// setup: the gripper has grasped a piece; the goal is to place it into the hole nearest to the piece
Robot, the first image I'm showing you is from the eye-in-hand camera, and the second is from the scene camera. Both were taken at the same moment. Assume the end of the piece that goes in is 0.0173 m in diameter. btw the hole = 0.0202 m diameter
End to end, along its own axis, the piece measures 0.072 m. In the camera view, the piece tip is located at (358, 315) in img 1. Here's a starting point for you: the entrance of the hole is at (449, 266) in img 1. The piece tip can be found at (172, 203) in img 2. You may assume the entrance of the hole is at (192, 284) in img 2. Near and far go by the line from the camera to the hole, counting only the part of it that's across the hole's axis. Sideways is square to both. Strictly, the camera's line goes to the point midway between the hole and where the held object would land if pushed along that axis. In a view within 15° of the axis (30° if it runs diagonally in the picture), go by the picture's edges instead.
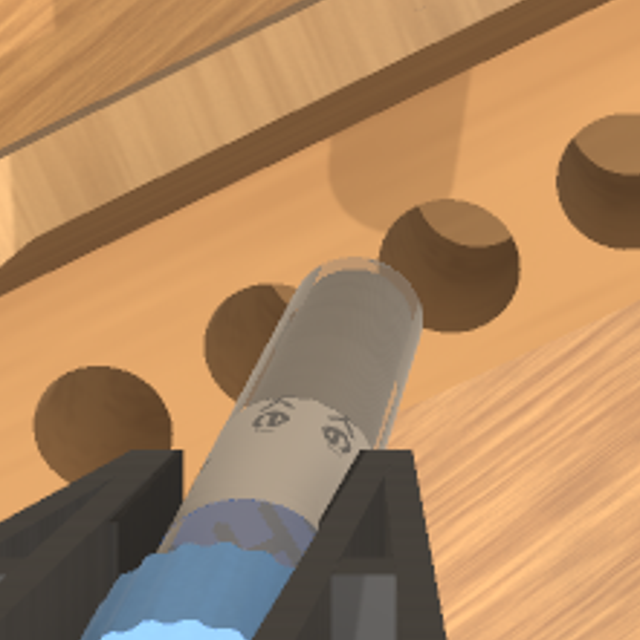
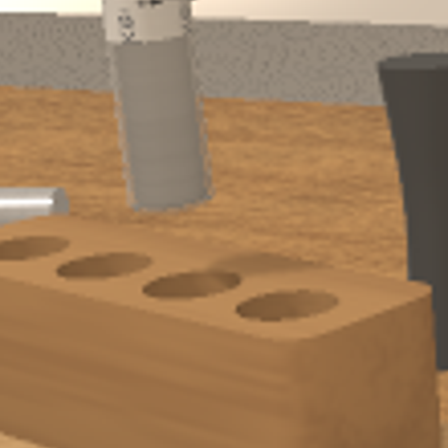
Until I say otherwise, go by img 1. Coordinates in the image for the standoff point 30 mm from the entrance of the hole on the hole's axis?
(414, 366)

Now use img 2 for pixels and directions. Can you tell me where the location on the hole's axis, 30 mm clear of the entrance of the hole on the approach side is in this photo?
(177, 140)

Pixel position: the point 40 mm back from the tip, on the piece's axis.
(147, 12)

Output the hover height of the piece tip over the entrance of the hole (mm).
15 mm

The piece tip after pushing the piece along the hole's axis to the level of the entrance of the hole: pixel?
(179, 273)

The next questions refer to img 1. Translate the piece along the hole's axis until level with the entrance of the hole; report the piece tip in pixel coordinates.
(379, 269)

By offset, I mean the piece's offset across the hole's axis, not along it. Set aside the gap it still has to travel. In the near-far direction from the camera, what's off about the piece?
It's too far from the camera.

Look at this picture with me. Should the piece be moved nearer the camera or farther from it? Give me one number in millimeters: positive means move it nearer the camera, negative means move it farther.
+4 mm

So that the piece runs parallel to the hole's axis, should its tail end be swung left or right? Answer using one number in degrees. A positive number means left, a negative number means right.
+1

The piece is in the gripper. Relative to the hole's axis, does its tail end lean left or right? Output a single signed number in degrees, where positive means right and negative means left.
+1

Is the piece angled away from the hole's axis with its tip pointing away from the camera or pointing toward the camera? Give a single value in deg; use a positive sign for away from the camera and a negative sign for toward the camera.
-1
